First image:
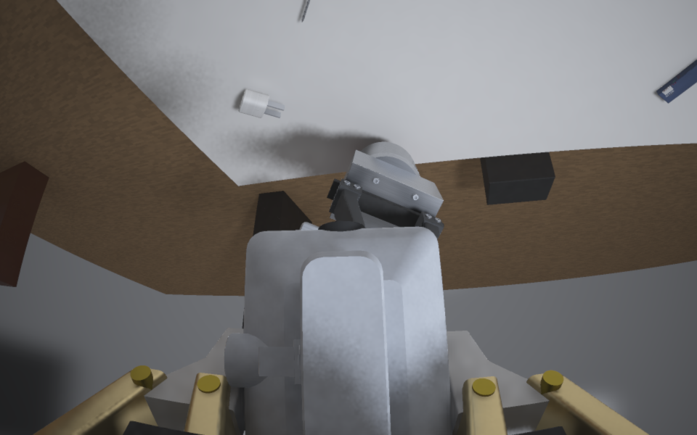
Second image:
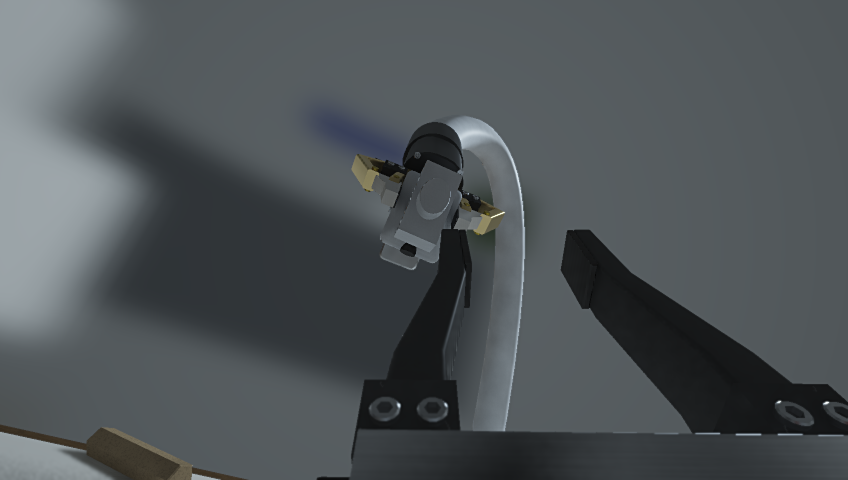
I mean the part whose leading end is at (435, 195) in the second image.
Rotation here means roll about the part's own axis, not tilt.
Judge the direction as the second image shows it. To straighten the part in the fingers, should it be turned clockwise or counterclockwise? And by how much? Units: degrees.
Counterclockwise, 2.5°
